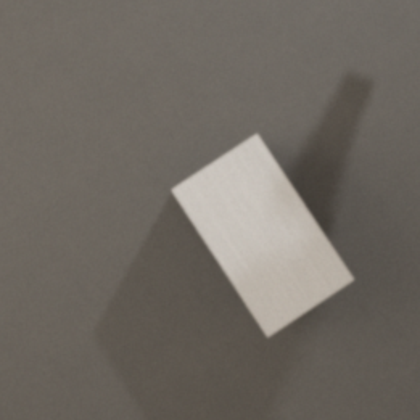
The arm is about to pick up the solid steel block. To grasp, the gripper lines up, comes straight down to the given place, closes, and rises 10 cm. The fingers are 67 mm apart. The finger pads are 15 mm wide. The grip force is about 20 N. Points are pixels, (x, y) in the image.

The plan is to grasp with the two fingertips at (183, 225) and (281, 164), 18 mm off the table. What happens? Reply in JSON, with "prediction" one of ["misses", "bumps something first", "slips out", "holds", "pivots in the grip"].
{"prediction": "pivots in the grip"}
